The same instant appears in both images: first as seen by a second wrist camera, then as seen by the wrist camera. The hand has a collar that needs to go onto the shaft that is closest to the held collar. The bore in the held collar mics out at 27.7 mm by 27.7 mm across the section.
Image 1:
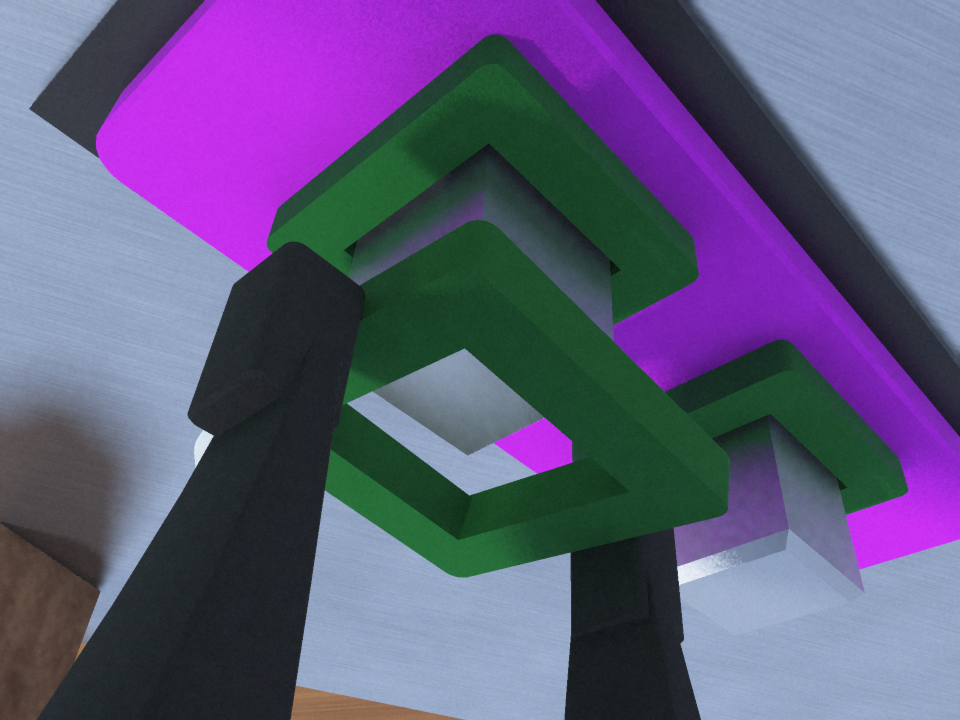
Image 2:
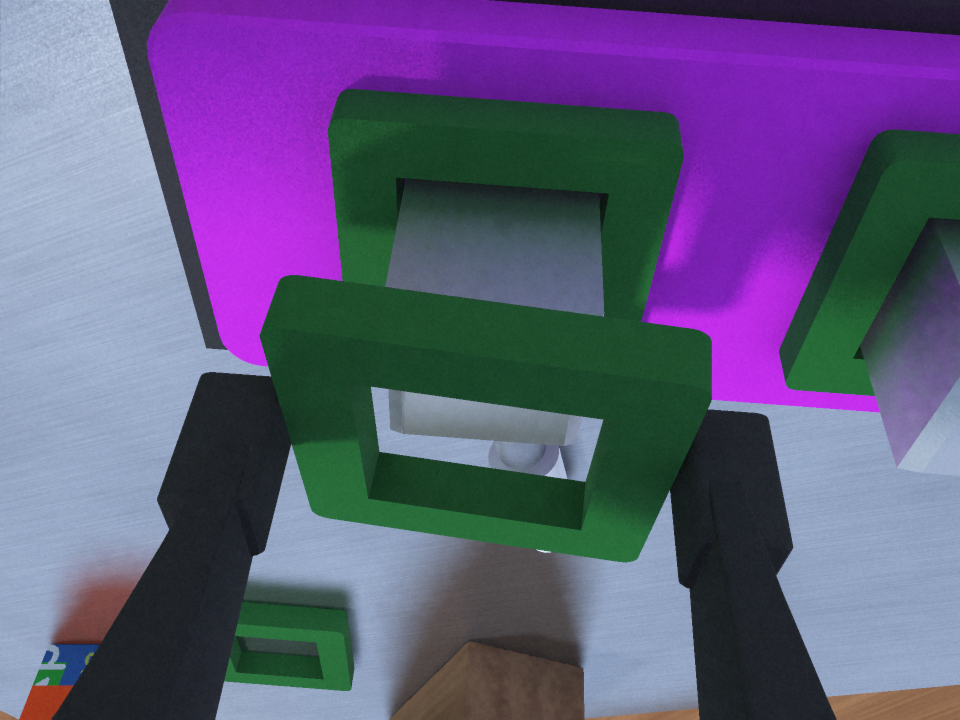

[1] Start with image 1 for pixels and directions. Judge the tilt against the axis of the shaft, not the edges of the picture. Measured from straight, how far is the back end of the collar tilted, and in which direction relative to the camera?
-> 2.0°, away from the camera

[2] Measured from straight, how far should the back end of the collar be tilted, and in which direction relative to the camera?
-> 2.0°, toward the camera

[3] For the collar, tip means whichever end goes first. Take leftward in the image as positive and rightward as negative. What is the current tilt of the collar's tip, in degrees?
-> -8.3°
